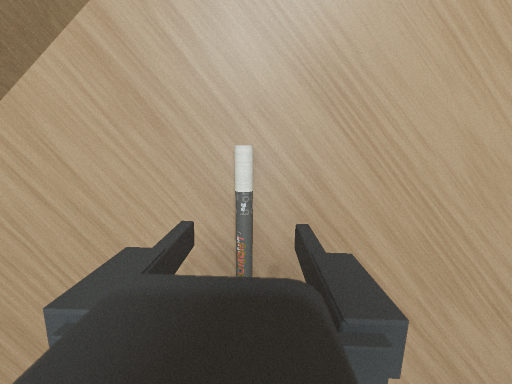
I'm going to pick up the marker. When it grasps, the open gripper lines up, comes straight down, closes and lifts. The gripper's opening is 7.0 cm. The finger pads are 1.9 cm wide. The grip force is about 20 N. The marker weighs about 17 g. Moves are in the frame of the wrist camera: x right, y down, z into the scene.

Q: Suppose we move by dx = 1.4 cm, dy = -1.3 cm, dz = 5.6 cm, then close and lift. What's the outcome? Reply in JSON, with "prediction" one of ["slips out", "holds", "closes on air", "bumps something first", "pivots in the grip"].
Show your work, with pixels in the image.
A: Open fingertips: [224, 209] and [299, 211]
Their height above the table: 0.4 cm
Way in: clear.
The fingers overlap it by 1.2 cm from their tips.
Width at the pads: 1.7 cm
Once gripped, the pads press on it head-on.
Weight: about 17 g
Center of mass: [244, 221], 1.1 cm horizontally from the middle of where it's gripped
The pads can hold that.
Answer: {"prediction": "holds"}
